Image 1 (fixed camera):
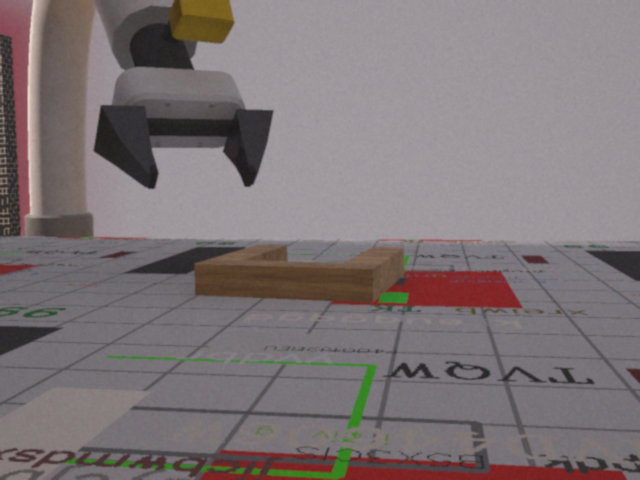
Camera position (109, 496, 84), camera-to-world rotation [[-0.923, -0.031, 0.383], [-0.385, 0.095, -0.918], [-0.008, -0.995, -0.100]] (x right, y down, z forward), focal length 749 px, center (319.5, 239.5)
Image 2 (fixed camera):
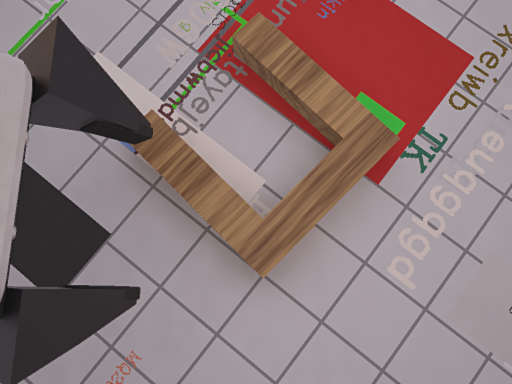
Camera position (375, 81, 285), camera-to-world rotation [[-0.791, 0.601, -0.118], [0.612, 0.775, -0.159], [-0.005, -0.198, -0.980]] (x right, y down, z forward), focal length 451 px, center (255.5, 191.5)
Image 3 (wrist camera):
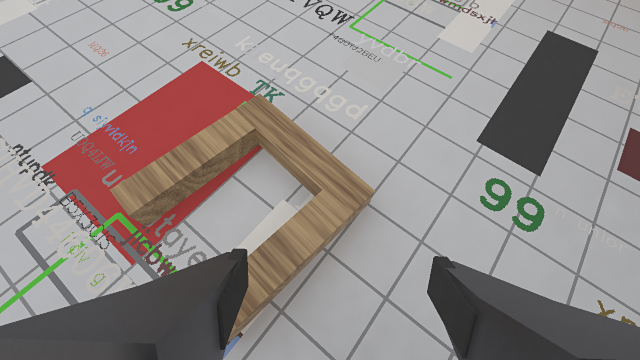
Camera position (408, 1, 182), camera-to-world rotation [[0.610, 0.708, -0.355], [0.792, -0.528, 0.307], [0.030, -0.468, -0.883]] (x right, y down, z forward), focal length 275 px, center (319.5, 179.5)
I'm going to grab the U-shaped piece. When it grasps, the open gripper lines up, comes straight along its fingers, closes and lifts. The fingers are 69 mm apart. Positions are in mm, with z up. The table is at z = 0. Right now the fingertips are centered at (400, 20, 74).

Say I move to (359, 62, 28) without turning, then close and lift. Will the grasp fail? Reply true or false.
true

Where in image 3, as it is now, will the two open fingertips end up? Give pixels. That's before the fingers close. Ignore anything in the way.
(286, 185) and (396, 190)

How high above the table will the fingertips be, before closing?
28 mm

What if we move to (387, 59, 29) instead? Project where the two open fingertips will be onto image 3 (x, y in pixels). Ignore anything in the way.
(310, 222) and (429, 226)

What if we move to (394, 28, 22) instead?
(274, 267) and (396, 272)

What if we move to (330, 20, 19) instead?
(209, 194) and (316, 199)
